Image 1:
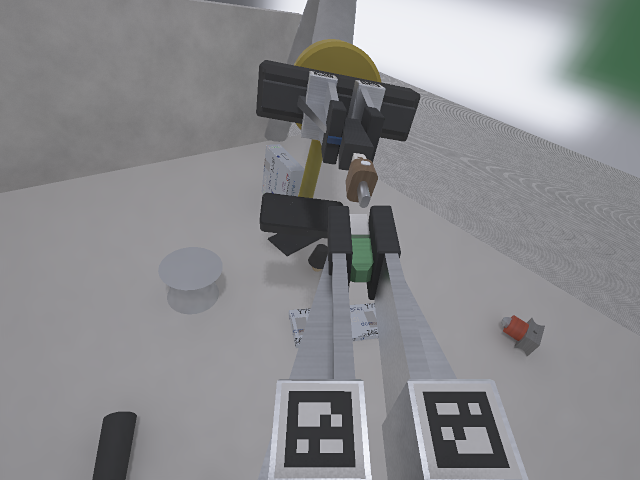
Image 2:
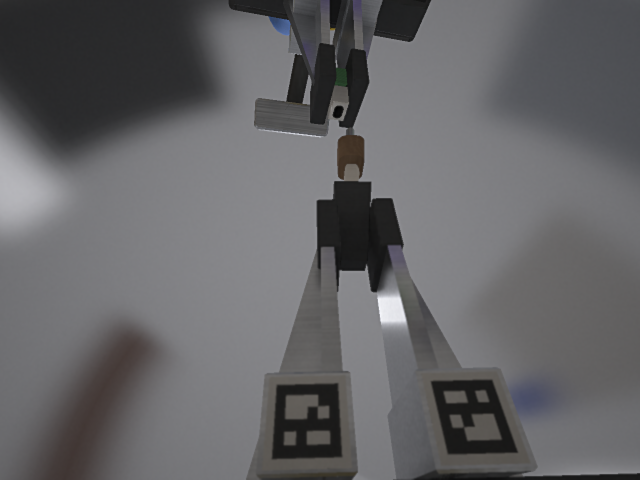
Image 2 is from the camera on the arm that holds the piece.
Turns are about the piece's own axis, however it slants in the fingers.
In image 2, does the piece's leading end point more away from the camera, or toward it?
Away
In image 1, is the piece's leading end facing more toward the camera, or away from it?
Toward
